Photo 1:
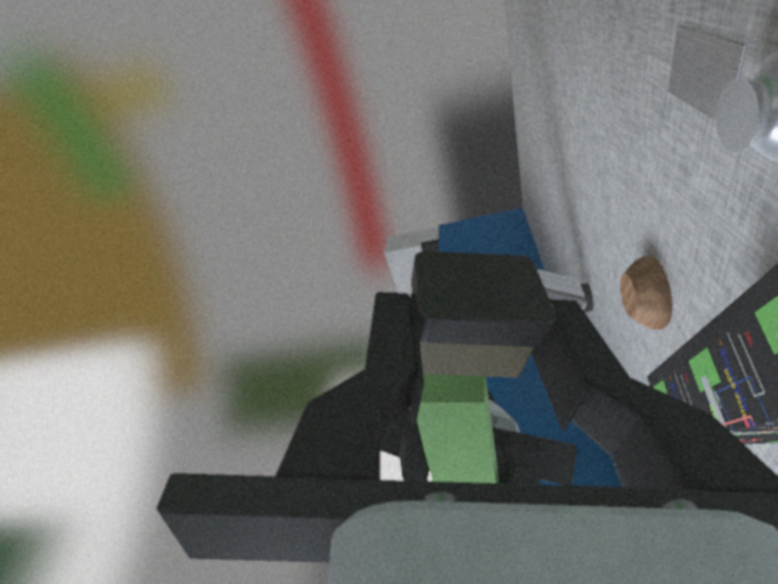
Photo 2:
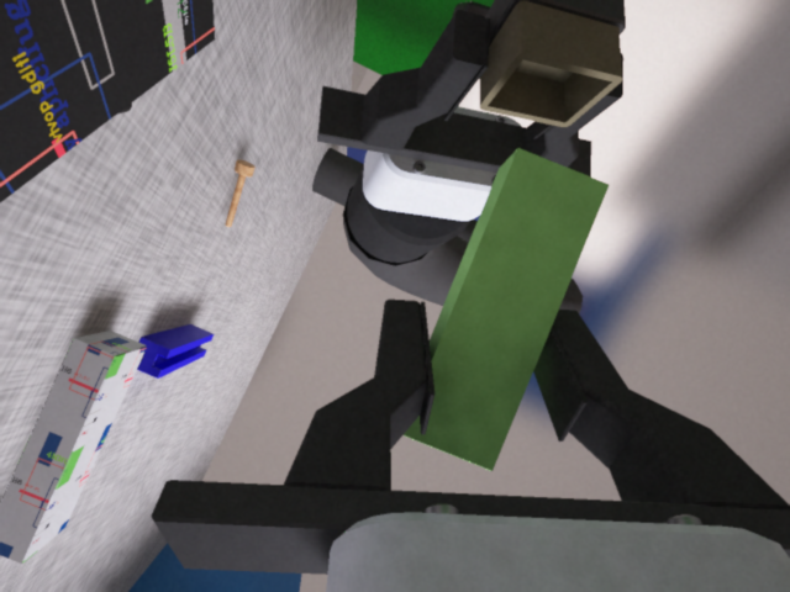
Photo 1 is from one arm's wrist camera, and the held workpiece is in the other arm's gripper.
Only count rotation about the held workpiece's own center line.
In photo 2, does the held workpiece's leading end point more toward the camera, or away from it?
Away

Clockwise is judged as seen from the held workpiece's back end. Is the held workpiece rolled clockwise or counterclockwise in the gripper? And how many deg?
Counterclockwise, 1.9°

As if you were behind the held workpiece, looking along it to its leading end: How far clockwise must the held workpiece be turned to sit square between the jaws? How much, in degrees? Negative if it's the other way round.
+1.9
